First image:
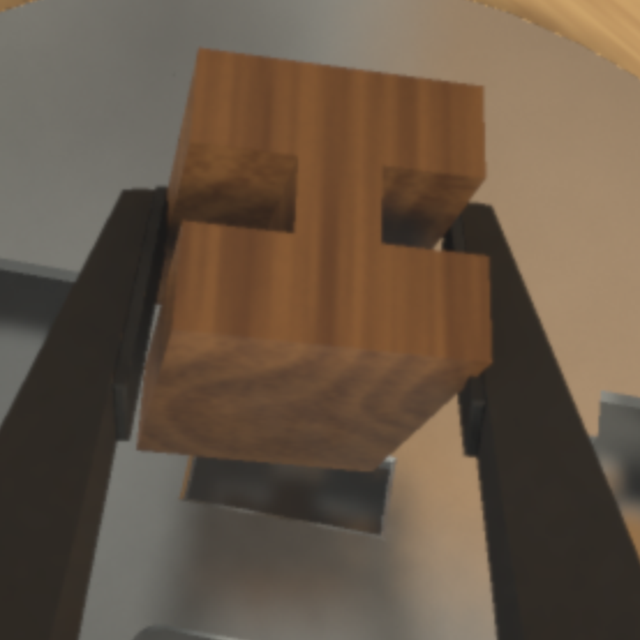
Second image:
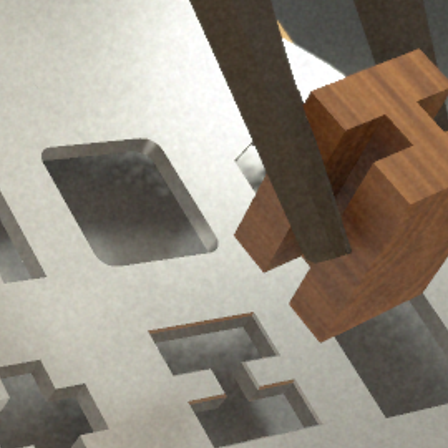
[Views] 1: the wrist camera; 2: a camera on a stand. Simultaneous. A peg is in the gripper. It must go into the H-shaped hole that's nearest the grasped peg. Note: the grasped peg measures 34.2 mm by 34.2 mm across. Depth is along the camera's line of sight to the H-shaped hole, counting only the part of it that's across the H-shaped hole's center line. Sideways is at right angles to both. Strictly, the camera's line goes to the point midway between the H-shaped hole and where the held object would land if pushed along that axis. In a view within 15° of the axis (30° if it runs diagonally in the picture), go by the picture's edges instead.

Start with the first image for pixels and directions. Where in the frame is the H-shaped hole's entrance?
[299, 418]

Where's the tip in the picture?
[262, 347]

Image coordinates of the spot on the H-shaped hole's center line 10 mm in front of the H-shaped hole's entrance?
[300, 402]

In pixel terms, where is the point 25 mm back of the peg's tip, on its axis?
[292, 288]

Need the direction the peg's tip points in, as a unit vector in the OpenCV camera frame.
[-0.18, 0.44, 0.88]

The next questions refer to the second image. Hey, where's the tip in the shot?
[327, 264]

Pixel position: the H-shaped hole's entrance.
[235, 377]

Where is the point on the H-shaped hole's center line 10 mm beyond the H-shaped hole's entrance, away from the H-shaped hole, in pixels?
[253, 355]

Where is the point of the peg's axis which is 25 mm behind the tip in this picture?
[366, 202]

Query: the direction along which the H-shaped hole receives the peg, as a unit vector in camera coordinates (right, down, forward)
[-0.37, 0.66, 0.66]

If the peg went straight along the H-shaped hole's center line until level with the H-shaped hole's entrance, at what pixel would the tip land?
[246, 365]

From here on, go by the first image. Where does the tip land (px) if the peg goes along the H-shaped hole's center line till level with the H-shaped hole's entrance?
[265, 428]

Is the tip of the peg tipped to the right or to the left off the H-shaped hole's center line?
left

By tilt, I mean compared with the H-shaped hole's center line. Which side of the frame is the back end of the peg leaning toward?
Right

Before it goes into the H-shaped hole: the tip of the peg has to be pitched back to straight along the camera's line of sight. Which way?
Toward the lens

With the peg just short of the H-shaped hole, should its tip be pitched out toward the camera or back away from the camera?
Out toward the camera

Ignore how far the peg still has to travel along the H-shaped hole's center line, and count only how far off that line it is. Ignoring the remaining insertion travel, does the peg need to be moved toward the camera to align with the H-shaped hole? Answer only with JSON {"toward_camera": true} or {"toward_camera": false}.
{"toward_camera": false}

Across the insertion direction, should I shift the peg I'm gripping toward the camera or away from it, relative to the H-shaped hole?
I should shift it away from the camera.

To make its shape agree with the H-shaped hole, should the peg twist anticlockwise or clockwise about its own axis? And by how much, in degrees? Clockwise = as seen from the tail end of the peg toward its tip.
8 degrees clockwise
